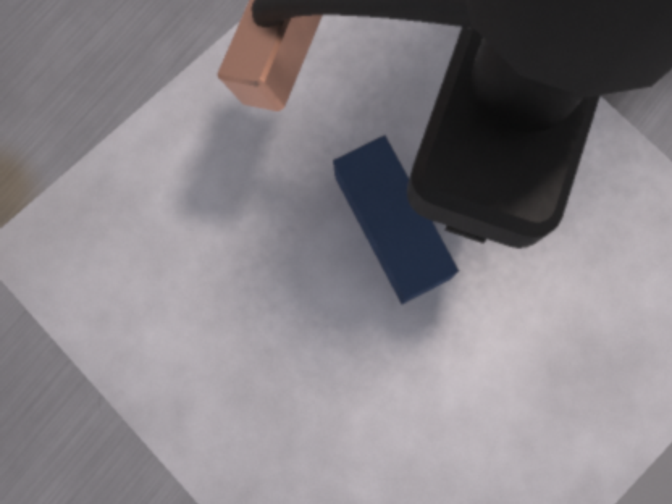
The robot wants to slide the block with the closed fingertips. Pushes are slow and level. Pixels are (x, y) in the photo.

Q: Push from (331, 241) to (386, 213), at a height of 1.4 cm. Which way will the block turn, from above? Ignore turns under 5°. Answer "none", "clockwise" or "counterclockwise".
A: clockwise
